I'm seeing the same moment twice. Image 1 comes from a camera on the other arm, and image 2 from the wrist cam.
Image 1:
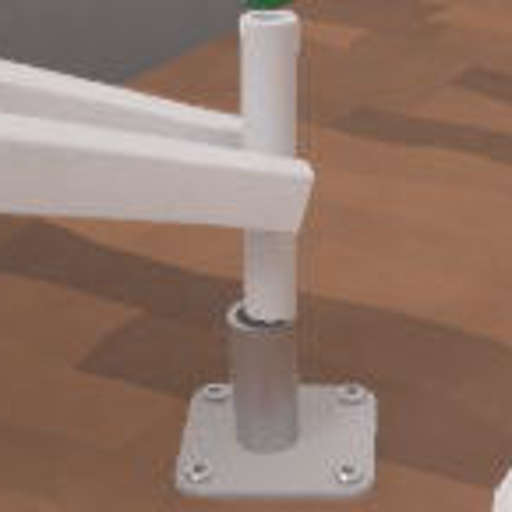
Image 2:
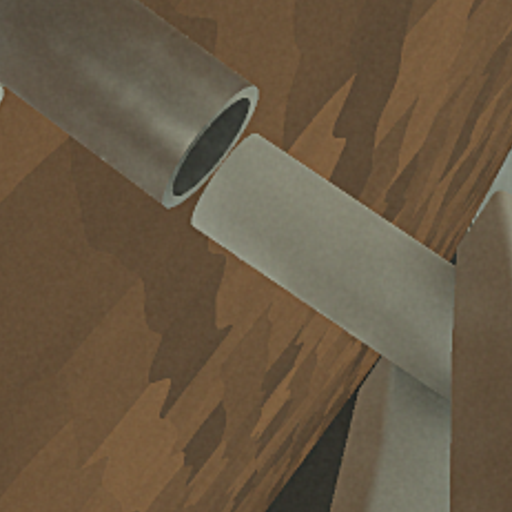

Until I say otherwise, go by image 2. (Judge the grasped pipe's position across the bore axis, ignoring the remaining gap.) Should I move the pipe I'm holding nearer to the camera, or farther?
I should move it nearer.
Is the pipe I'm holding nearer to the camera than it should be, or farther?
It's farther than it should be.
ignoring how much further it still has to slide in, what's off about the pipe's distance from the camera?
it's too far
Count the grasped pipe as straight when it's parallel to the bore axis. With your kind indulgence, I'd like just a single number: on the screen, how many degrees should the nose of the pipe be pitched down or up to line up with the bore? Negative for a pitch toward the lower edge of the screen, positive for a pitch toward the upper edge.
+2.4°
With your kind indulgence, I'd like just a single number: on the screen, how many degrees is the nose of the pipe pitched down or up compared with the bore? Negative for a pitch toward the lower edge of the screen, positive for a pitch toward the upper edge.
-2.4°
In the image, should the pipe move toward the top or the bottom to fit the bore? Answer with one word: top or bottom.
top
